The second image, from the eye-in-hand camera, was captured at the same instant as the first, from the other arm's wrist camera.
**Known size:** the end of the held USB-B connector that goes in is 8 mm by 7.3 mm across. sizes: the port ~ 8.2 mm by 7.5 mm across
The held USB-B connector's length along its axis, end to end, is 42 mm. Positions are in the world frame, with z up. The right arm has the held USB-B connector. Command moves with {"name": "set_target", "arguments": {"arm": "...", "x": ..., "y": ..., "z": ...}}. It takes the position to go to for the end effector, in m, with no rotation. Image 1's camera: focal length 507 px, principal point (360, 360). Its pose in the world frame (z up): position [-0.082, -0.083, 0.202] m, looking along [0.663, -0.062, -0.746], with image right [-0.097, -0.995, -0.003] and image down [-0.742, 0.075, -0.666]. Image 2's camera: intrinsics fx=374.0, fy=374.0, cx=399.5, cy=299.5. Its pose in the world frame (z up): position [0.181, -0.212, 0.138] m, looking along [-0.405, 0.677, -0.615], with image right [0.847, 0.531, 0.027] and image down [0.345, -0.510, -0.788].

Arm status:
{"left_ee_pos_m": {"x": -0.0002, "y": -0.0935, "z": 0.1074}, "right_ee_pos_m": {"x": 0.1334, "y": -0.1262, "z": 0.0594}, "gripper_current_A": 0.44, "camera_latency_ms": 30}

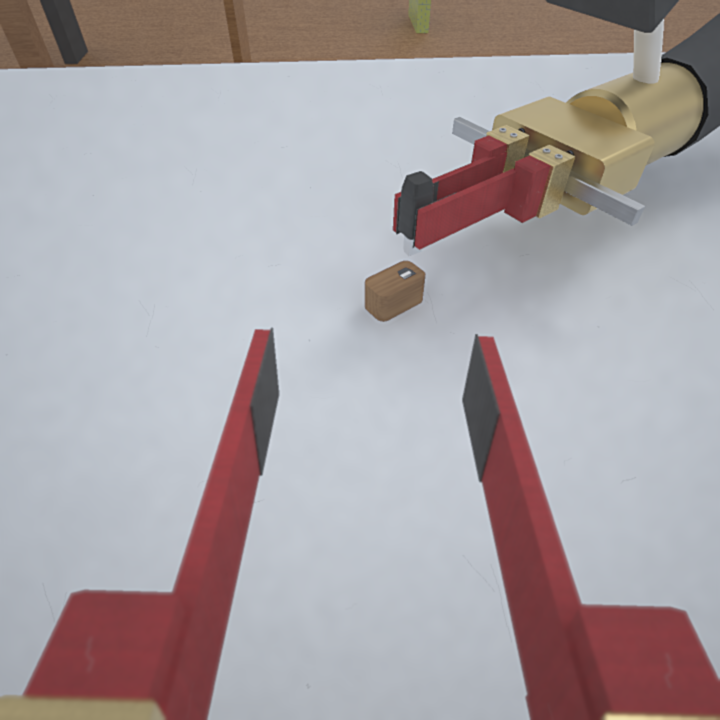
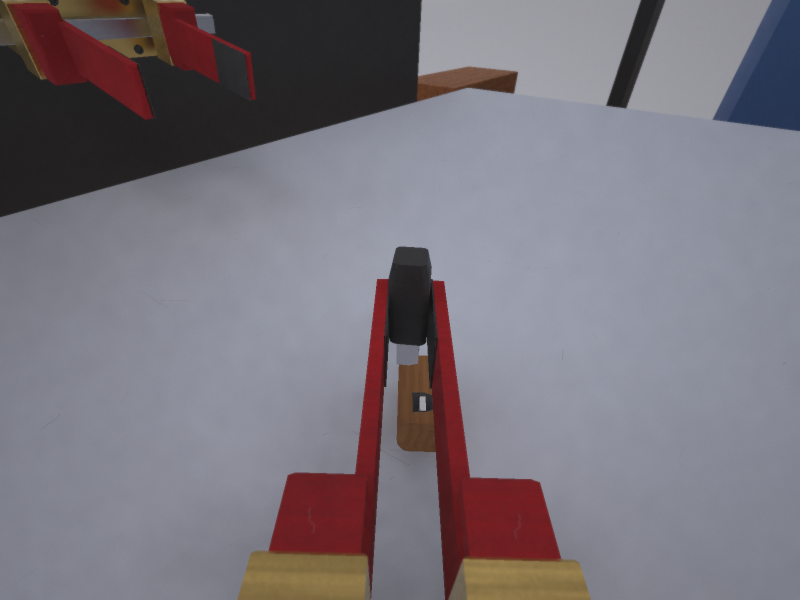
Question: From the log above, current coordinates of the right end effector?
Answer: {"x": 0.1334, "y": -0.1262, "z": 0.0594}
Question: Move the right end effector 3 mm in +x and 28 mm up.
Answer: {"name": "set_target", "arguments": {"arm": "right", "x": 0.1364, "y": -0.1262, "z": 0.0874}}
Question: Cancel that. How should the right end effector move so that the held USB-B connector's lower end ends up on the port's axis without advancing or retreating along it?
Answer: {"name": "set_target", "arguments": {"arm": "right", "x": 0.1408, "y": -0.1259, "z": 0.0594}}
